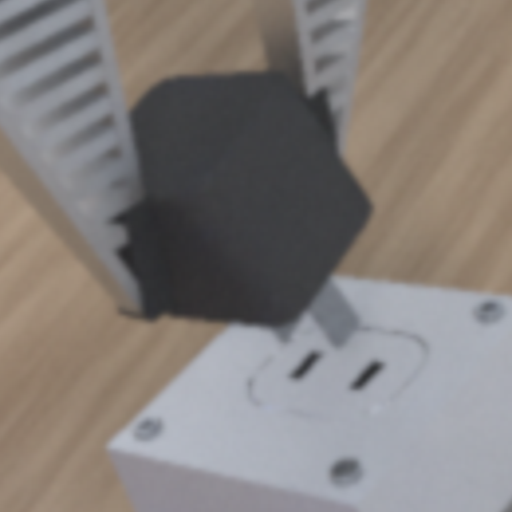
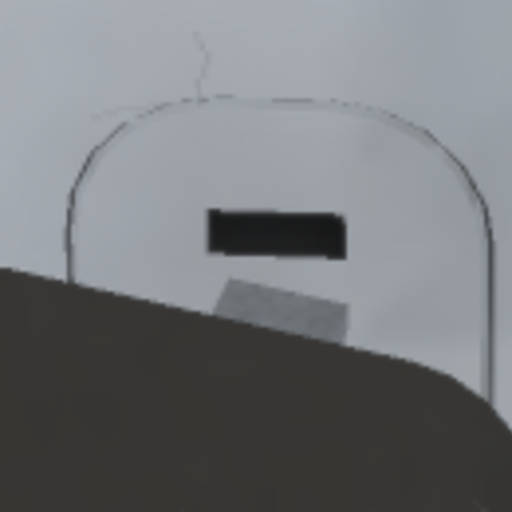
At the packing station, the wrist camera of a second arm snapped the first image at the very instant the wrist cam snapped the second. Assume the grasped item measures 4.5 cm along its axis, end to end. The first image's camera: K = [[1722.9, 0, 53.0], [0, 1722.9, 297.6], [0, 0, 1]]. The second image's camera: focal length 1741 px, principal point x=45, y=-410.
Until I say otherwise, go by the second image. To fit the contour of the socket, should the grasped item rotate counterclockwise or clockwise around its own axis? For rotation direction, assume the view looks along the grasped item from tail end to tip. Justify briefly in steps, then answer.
Across its tip, its midline runs from x=226, y=397 to x=344, y=425
Matched to the socket, that would run from x=226, y=399 to x=344, y=423
So it's rolled about 3° clockwise
Answer: counterclockwise
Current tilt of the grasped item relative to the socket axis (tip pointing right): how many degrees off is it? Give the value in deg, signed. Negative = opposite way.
13
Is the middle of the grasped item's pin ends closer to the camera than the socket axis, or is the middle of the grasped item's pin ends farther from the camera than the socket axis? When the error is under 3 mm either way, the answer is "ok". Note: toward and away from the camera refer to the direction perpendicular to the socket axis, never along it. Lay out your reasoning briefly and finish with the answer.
The second image: tip at x=284, y=411, socket at x=278, y=332
The first image: tip at x=320, y=332, socket at x=336, y=370
Let g be the gap along the axis, d the offset away from the second image's camera, and s the offset to the right in the second image
s ≈ 0.4 mm
In the second image it looks 3.8 mm out along the axis: 0.61 g + 0.79 d = 3.8
In the first image it looks 6.6 mm out along the axis: 0.85 g - 0.4 d + 0.36 s = 6.6
Solving: g = 7.2 mm, d = -0.8 mm
Answer: ok
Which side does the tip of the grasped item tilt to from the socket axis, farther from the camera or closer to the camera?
farther
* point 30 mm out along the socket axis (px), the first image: x=280, y=218
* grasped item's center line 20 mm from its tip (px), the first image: x=258, y=248
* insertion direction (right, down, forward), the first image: [0.37, 0.82, 0.45]
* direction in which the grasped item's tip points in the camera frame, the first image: [0.56, 0.68, 0.47]
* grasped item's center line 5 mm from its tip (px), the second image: x=261, y=469
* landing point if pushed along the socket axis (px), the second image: x=285, y=321
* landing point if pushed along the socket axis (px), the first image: x=333, y=368
